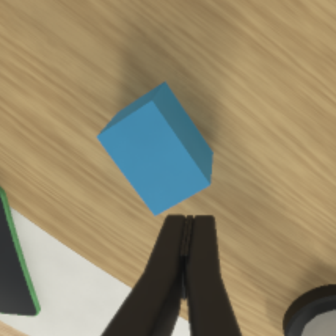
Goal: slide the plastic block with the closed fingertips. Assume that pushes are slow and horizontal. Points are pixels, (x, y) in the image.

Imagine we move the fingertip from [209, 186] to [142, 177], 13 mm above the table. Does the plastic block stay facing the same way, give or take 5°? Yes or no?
No
